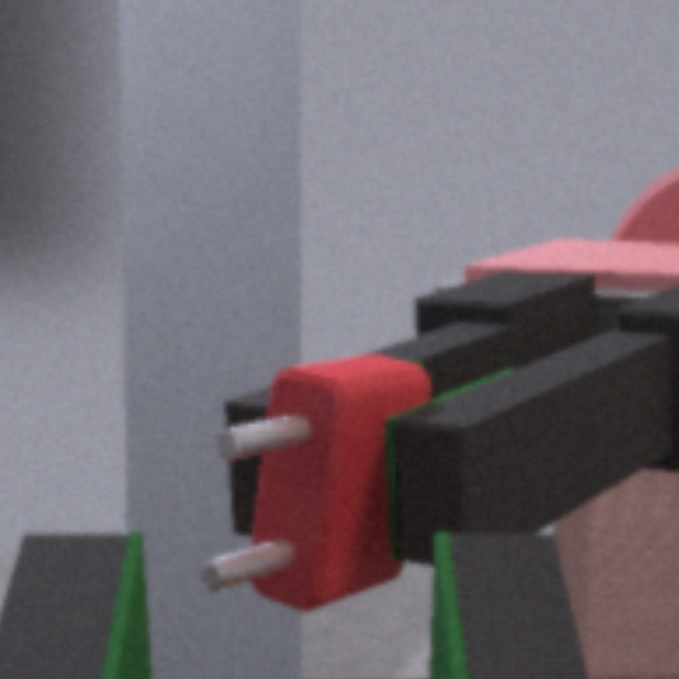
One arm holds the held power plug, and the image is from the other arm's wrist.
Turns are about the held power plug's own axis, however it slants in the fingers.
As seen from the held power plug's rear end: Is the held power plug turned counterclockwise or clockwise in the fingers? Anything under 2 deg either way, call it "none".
Counterclockwise

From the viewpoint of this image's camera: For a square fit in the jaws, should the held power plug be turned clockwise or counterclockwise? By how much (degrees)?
Counterclockwise, 8.4 deg
